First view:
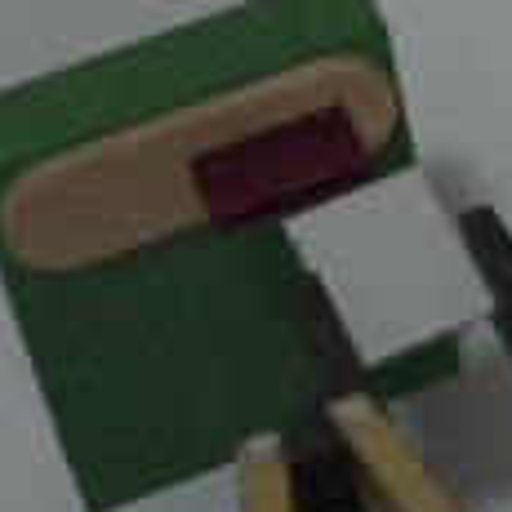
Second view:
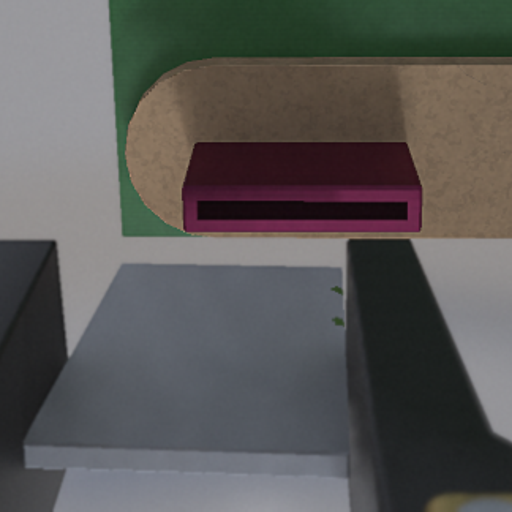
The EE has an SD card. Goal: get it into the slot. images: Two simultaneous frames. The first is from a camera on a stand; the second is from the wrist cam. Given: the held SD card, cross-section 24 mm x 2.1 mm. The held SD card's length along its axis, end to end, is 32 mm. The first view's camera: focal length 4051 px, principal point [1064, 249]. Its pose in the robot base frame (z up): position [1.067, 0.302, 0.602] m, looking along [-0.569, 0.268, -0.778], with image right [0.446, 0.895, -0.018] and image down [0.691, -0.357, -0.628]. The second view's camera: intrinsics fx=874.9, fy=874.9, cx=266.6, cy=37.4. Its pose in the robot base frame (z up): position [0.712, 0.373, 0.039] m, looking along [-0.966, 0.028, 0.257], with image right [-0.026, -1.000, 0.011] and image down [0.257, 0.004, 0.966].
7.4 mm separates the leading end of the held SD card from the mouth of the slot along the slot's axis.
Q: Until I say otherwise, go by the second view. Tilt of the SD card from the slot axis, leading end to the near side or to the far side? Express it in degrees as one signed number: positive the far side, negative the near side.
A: 5.4
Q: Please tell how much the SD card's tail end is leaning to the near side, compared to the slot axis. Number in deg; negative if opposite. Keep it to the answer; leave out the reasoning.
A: 5.4
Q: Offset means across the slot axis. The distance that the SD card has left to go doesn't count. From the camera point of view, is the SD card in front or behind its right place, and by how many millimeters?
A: Behind, 4.3 mm
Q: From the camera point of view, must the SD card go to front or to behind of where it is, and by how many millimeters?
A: To front, 4.3 mm
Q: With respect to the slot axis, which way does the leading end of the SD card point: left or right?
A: Right
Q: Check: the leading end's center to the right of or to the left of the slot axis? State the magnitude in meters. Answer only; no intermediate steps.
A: 0.0075 m left
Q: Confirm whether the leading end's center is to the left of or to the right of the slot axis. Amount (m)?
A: 0.0075 m left
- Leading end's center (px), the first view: [350, 196]
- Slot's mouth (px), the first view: [295, 196]
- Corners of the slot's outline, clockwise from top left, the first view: [224, 218], [363, 166], [365, 175], [227, 227]
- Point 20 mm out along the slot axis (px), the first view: [336, 280]
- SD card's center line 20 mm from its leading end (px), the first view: [399, 284]
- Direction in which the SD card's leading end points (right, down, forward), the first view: [-0.48, -0.73, 0.48]
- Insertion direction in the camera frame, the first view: [-0.45, -0.69, 0.57]
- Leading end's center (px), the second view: [231, 273]
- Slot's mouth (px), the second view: [301, 210]
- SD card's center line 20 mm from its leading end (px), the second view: [206, 372]
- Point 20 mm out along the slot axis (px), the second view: [304, 306]
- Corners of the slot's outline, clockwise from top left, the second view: [196, 200], [408, 201], [407, 220], [197, 220]
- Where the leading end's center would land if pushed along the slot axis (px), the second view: [235, 240]
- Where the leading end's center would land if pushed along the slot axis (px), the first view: [335, 165]
